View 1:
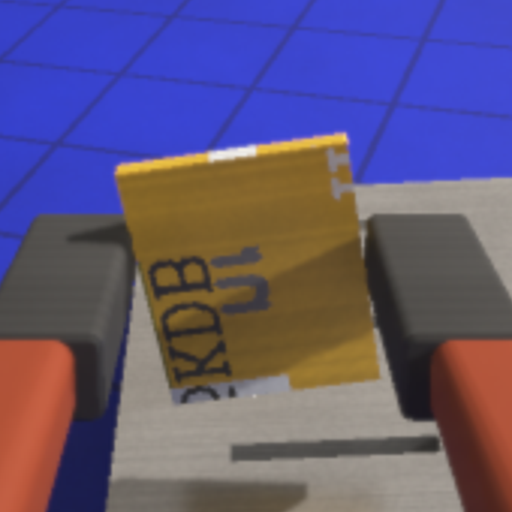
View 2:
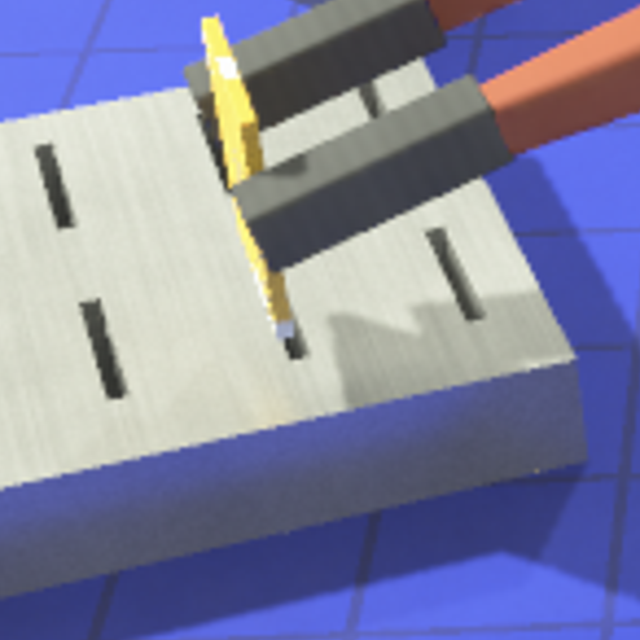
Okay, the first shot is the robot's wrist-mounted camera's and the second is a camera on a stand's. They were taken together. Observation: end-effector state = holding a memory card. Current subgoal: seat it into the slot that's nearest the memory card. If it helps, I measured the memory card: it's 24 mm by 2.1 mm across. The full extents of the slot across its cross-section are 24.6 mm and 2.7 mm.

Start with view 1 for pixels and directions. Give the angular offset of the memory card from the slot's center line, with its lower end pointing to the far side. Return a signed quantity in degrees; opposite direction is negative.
0
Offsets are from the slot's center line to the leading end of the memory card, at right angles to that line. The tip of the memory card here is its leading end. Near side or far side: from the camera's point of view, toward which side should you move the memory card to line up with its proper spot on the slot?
Near side
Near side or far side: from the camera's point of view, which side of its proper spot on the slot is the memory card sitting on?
Far side
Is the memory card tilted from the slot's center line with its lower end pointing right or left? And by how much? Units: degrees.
right, 6°
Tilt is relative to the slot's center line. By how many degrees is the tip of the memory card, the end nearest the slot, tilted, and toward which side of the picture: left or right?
6° to the right
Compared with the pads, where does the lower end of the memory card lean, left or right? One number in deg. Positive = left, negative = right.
-9
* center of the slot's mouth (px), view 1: (334, 448)
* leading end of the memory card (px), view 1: (276, 387)
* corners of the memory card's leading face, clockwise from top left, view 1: (174, 393), (379, 368), (381, 380), (173, 406)
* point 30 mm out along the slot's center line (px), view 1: (328, 239)
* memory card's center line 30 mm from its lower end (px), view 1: (233, 170)
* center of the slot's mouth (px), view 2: (282, 310)
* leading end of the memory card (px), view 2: (266, 283)
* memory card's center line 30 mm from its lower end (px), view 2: (230, 82)
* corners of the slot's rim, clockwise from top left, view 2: (253, 266), (274, 261), (311, 356), (290, 361)
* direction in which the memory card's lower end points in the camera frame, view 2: [-0.02, 0.76, 0.65]
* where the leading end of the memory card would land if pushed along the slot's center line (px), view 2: (276, 338)
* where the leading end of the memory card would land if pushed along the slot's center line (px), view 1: (279, 439)
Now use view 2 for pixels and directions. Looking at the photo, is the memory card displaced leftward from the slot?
Yes
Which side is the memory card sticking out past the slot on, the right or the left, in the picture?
left
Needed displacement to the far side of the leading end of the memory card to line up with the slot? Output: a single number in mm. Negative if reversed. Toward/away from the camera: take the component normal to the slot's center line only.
7
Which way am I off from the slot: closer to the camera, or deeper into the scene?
Closer to the camera.
